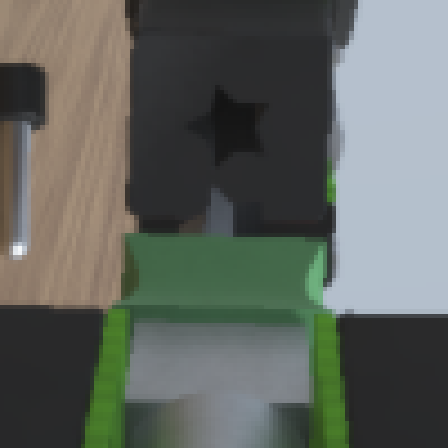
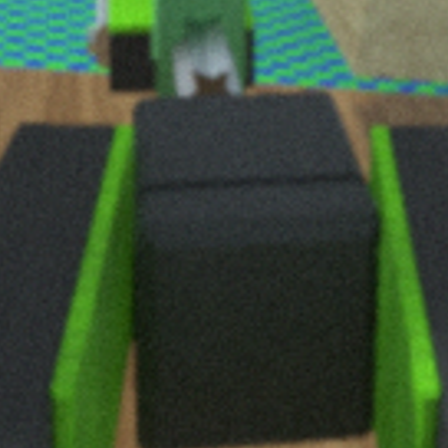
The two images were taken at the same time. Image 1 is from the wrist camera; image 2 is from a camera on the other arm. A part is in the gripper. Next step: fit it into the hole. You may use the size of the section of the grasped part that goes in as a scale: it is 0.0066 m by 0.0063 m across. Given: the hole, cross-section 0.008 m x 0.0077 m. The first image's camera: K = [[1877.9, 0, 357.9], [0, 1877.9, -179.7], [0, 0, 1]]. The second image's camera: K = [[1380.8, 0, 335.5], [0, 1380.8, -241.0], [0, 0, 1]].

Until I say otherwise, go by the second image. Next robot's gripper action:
It's lined up and straight, so guide it straight in.
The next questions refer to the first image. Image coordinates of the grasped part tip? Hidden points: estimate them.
[225, 222]
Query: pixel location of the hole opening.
[229, 127]
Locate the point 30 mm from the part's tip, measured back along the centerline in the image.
[218, 400]
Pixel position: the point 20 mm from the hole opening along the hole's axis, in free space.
[226, 208]
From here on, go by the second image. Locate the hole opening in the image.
[232, 189]
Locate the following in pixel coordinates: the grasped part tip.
[211, 91]
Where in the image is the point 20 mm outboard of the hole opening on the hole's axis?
[215, 99]
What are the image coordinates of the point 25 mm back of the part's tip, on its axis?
[196, 10]
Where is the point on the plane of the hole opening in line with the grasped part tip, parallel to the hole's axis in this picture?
[229, 190]
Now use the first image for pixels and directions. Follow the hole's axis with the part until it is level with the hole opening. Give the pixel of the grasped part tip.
[229, 131]
